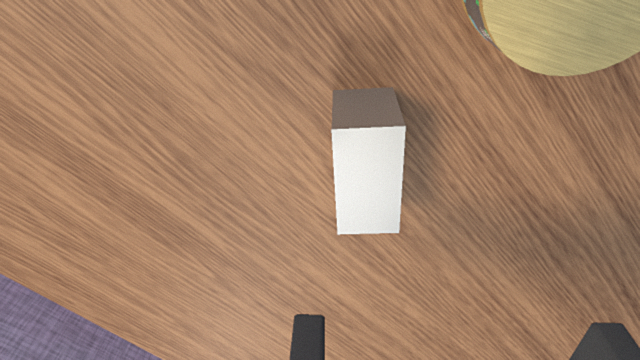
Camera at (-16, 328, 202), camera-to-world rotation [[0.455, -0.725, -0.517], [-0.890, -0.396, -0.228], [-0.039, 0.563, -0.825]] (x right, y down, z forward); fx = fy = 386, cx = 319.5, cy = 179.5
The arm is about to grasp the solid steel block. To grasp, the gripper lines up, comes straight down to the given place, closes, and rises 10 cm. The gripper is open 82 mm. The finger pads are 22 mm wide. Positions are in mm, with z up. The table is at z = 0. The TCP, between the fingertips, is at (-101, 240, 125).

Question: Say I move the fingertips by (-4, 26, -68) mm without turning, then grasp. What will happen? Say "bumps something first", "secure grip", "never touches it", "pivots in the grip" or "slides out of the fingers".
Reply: never touches it

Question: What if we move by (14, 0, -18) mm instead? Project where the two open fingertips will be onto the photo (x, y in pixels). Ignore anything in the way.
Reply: (344, 272) and (582, 278)
